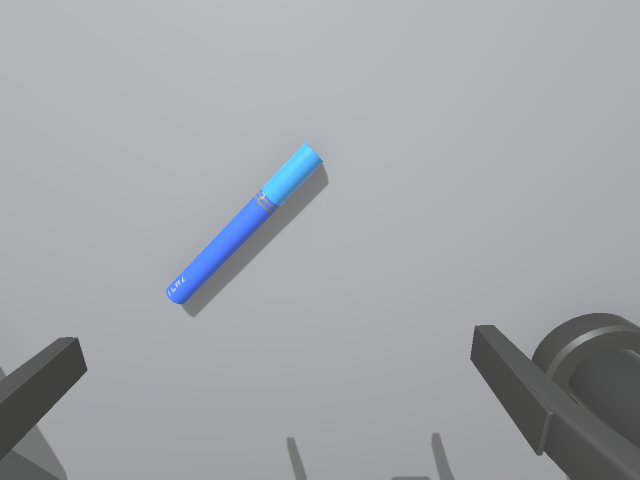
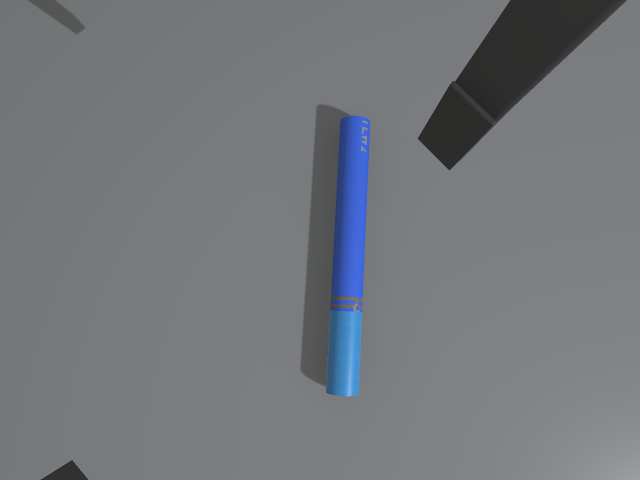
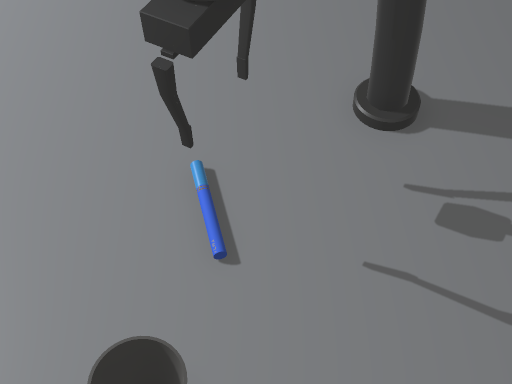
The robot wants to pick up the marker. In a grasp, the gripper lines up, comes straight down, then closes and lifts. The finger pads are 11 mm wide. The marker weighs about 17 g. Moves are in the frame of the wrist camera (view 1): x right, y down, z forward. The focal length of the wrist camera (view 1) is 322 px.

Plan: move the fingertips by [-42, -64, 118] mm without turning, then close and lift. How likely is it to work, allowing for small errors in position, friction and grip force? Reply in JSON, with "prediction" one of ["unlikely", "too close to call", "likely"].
{"prediction": "likely"}

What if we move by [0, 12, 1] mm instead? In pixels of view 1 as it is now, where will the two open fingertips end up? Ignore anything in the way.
[85, 394] and [470, 382]

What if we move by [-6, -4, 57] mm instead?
[162, 301] and [400, 295]

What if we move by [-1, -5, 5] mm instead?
[91, 331] and [459, 321]

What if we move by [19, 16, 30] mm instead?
[192, 367] and [483, 359]
